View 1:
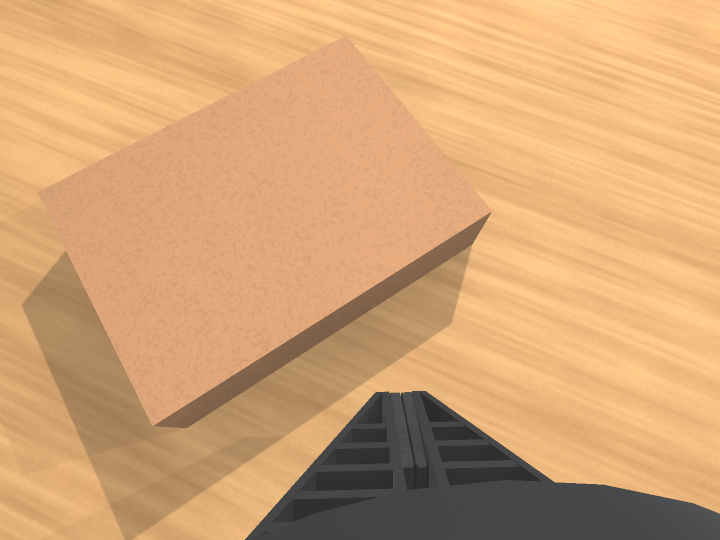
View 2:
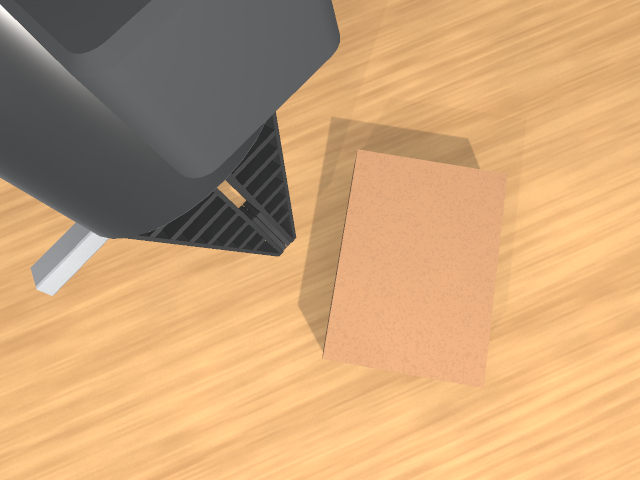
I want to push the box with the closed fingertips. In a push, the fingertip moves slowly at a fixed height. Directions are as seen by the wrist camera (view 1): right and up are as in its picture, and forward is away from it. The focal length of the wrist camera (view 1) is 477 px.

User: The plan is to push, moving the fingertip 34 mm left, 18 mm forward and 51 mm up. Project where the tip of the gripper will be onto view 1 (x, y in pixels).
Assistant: (265, 202)

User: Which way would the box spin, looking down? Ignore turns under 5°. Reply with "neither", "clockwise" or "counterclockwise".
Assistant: neither
